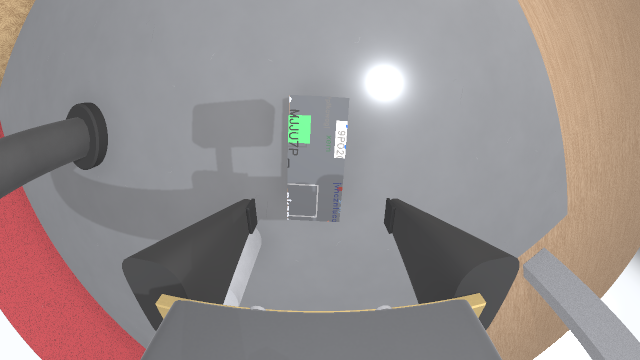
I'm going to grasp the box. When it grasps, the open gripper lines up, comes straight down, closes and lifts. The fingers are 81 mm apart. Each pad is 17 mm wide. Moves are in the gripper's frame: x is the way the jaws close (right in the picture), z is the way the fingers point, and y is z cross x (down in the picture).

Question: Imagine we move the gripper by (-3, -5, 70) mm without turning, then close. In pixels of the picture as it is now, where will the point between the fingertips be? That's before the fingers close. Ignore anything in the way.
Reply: (317, 171)

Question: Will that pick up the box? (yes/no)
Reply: yes

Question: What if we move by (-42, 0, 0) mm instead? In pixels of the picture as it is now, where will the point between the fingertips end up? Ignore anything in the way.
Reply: (254, 211)

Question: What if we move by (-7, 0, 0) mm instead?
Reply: (309, 211)

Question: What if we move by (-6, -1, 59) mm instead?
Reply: (313, 180)

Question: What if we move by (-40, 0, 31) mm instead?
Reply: (266, 192)
